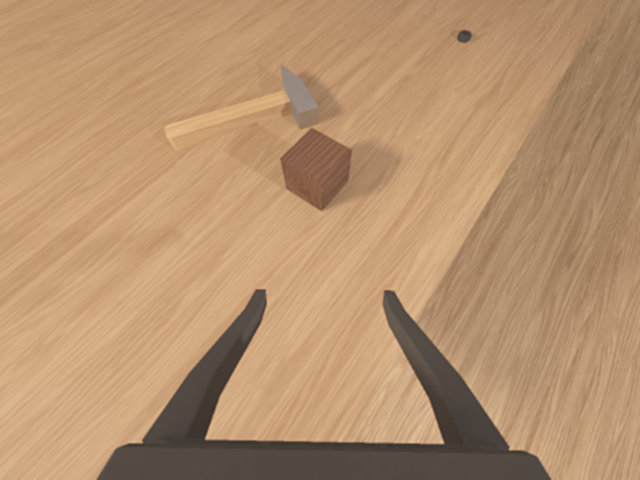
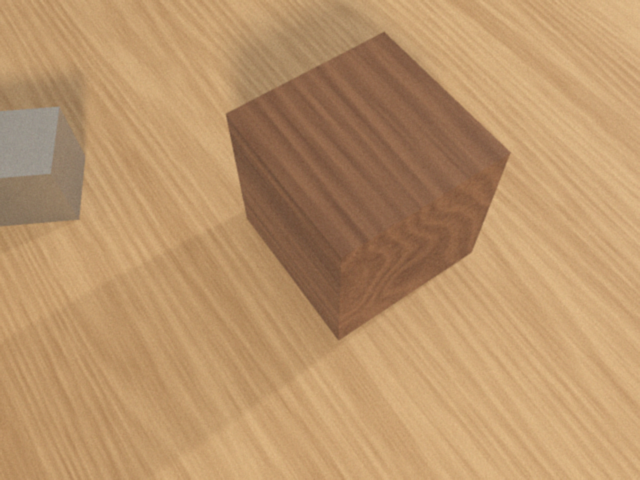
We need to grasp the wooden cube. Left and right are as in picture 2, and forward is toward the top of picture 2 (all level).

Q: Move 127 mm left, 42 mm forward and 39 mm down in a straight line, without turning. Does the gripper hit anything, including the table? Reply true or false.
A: false
